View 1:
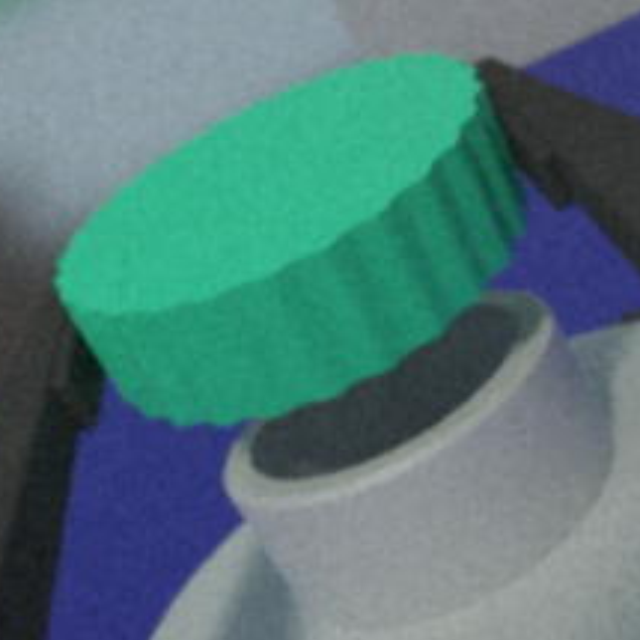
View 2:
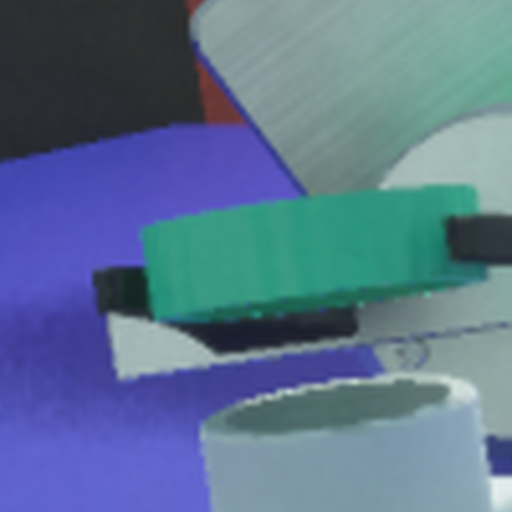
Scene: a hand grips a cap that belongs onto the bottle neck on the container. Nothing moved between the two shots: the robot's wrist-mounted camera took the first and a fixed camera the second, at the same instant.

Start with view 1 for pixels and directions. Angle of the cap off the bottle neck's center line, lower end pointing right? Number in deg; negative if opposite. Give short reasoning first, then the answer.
Lower end at [315, 273]
10 mm back along its center line: [270, 188]
If it were straight, that would be at [265, 185]
The difference has a component of 3.1 px right
At about 10.66 px/mm, that's 3.1 / 10.66 = 0.3 mm
Its top leans asin(0.3 / 10) = 2° that way, so its lower end points left
Answer: -2

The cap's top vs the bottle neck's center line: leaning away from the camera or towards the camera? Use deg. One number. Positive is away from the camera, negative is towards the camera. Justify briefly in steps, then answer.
If it were straight, the cap would be seen about 76° from end-on
It's seen about 64° from end-on
Its top leans 76 - 64 = 12° towards the camera, so its lower end points away from the camera
Answer: -12
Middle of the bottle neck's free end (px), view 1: [381, 387]
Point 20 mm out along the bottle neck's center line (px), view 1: [284, 218]
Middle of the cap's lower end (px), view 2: [322, 300]
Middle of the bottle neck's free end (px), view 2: [338, 405]
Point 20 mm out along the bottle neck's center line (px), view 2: [314, 253]
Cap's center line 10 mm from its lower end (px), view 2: [311, 223]
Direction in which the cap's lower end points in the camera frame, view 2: [0.13, 0.99, 0.08]
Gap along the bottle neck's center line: 13.8 mm
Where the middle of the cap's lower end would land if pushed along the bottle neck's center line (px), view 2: [338, 405]
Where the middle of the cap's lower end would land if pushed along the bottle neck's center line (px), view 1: [381, 388]
